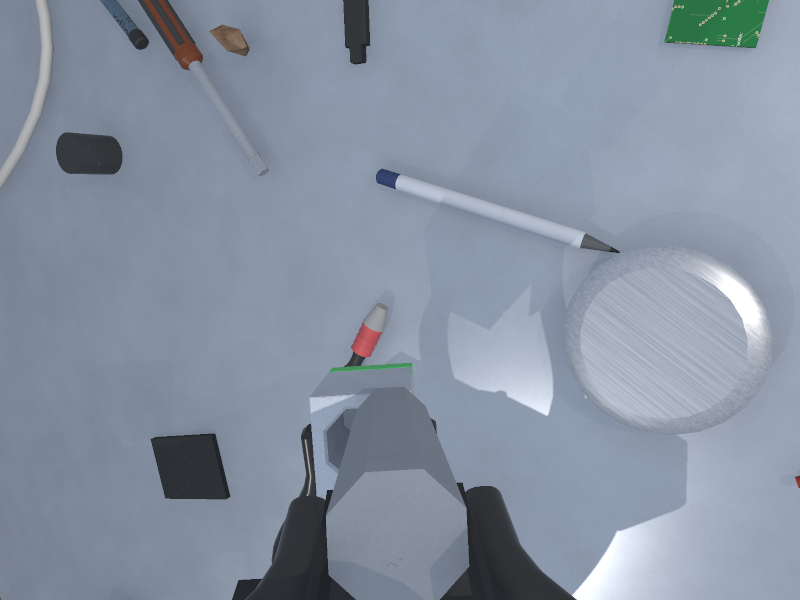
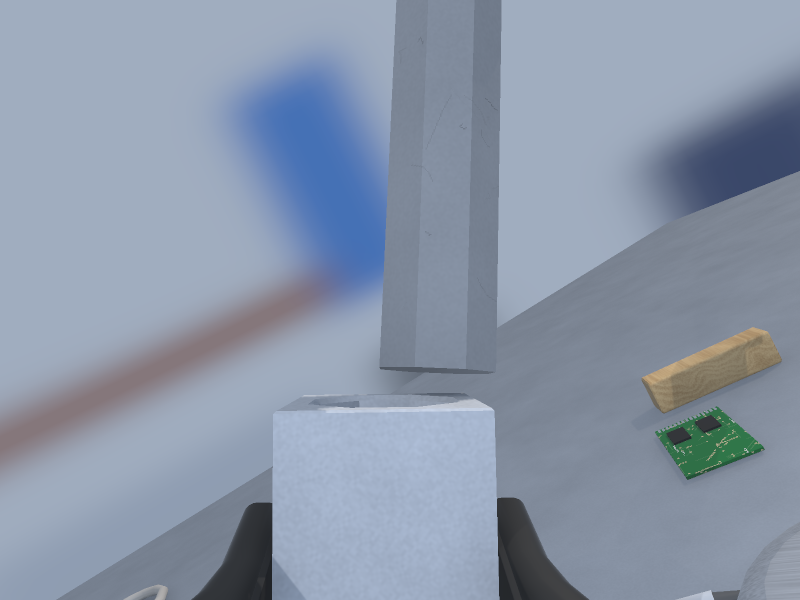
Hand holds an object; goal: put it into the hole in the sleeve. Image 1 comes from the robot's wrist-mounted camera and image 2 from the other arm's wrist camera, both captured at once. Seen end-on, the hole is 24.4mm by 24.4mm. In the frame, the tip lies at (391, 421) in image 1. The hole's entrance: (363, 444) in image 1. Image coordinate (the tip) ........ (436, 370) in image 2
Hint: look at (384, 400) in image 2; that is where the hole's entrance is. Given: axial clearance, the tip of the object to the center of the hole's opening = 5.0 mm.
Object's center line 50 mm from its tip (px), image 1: (393, 460)
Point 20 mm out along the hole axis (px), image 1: (357, 465)
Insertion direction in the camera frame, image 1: [0.02, -0.06, 1.00]
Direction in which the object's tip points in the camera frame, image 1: [-0.03, 0.02, 1.00]
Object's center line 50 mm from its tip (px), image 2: (443, 131)
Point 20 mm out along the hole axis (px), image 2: (383, 290)
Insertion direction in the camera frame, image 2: [0.01, 1.00, -0.09]
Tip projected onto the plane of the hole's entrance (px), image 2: (436, 396)
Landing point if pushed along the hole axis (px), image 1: (392, 417)
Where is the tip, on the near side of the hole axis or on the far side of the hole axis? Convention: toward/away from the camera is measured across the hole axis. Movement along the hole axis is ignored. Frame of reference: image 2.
Far side
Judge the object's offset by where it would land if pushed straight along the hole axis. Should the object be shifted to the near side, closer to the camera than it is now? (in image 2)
Yes
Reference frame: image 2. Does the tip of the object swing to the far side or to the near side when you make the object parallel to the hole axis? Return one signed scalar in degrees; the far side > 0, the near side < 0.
5
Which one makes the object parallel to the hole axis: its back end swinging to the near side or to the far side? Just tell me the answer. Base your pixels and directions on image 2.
Near side
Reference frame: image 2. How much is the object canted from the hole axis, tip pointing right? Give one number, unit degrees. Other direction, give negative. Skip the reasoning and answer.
-3
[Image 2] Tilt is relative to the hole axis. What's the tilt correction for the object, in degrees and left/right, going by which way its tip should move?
3° right
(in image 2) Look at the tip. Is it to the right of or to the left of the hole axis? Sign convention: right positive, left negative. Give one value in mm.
9.9
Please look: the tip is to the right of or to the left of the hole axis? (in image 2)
Right
